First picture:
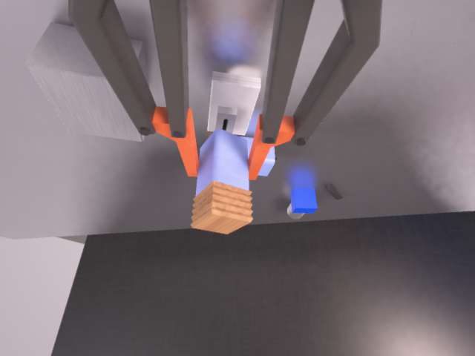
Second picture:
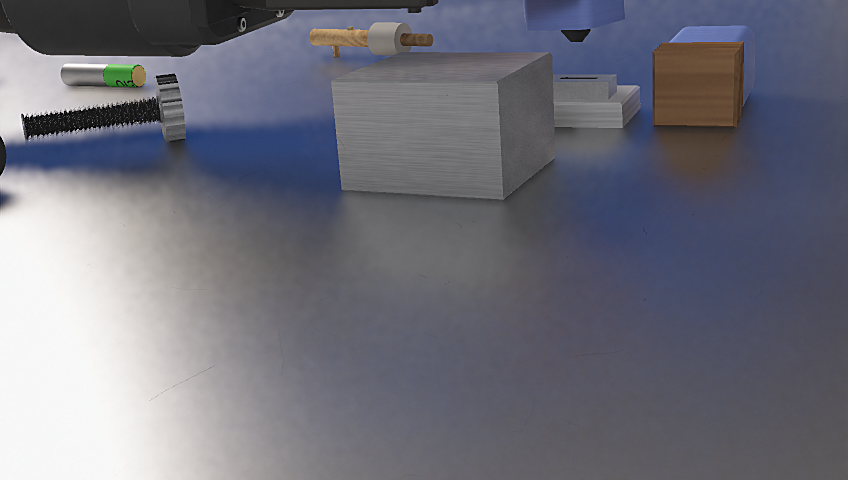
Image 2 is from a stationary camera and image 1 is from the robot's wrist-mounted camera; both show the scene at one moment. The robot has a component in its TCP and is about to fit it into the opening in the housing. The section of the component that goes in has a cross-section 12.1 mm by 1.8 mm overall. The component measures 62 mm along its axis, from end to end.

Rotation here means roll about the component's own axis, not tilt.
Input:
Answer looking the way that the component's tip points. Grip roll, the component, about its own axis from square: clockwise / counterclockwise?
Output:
clockwise
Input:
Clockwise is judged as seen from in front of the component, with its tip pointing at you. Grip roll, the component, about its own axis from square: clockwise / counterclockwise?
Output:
counterclockwise
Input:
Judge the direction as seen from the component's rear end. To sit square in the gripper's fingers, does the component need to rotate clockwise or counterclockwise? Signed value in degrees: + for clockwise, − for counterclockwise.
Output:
-27
